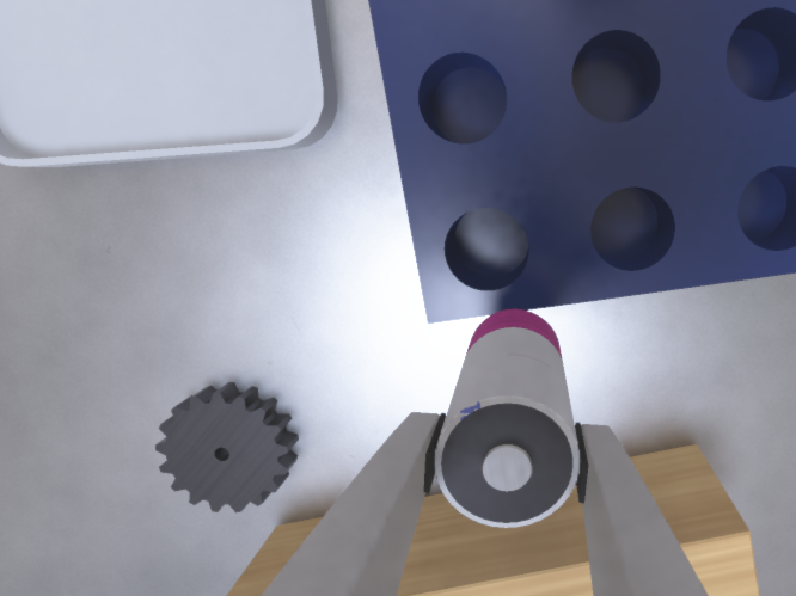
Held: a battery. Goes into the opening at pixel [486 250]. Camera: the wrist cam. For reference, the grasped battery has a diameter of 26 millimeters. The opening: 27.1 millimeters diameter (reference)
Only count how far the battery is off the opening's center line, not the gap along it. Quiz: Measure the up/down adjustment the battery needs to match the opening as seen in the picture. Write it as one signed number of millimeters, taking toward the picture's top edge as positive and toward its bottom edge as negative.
+25.8 mm
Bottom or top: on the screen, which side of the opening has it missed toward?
bottom
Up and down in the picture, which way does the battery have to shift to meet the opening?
Up
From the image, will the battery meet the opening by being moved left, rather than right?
Yes
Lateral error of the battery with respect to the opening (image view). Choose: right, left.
Right
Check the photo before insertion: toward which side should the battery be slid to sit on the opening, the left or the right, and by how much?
The left, 9.5 mm
